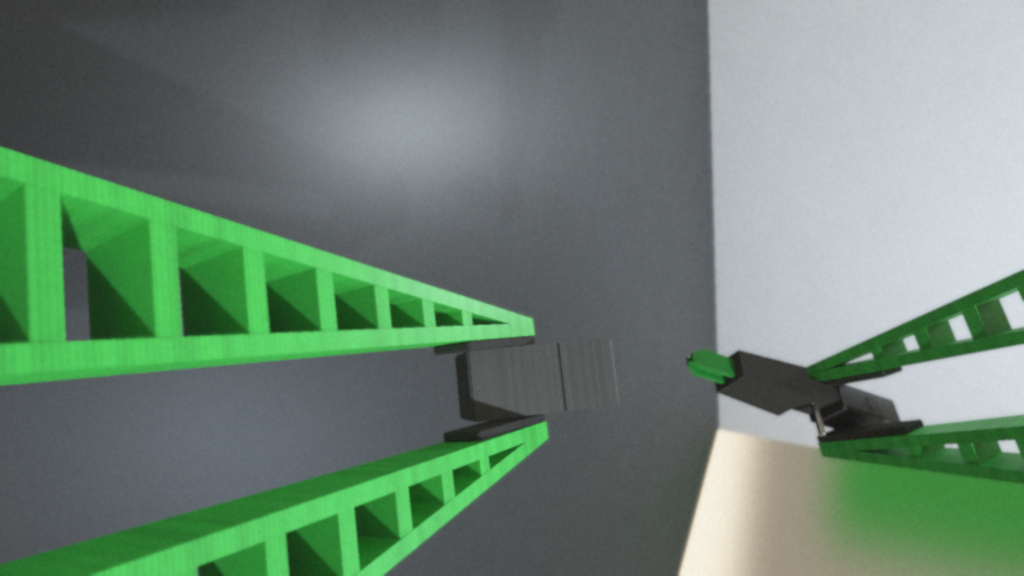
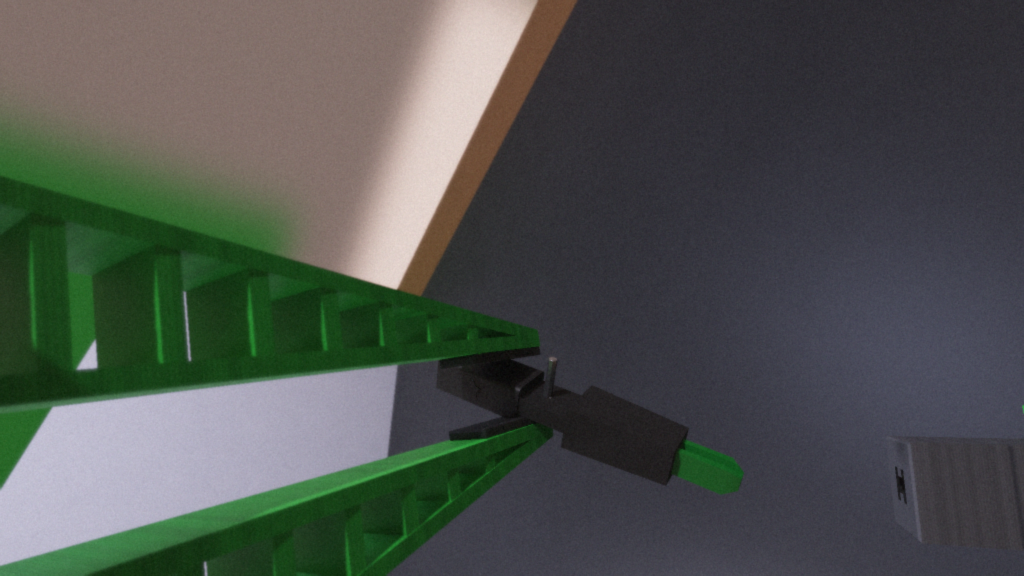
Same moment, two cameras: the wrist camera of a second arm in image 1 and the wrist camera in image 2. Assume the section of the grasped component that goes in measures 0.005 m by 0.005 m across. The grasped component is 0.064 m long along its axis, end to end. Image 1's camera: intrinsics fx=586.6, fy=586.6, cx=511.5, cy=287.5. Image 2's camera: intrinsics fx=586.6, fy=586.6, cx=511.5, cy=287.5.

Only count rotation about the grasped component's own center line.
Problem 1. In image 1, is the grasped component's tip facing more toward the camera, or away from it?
Toward
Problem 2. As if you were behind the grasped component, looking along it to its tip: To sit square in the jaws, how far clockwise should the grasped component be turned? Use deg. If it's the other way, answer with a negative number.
-17
